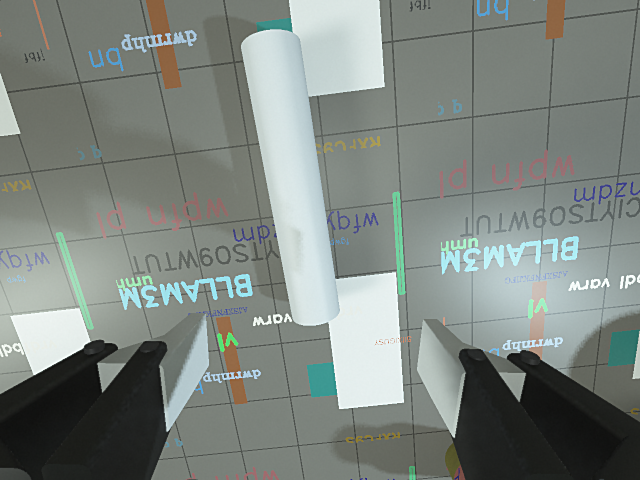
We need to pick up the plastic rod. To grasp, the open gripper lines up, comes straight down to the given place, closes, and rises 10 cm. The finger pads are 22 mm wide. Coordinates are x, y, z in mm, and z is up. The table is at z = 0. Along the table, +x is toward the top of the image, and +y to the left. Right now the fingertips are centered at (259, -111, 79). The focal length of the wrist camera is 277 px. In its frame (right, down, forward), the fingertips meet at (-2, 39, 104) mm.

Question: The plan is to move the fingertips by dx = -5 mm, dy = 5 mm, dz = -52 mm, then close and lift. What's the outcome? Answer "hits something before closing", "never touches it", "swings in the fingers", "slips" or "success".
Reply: slips

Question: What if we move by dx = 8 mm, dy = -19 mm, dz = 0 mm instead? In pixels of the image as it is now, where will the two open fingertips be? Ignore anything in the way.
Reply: (256, 319) and (471, 325)

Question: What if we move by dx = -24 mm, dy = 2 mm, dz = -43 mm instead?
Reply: (237, 335) and (384, 338)

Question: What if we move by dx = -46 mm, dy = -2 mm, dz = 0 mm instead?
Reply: (223, 441) and (416, 445)

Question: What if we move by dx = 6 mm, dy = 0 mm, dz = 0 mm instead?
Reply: (205, 324) and (421, 330)

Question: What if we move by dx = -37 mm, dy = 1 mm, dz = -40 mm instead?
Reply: (240, 359) and (386, 362)
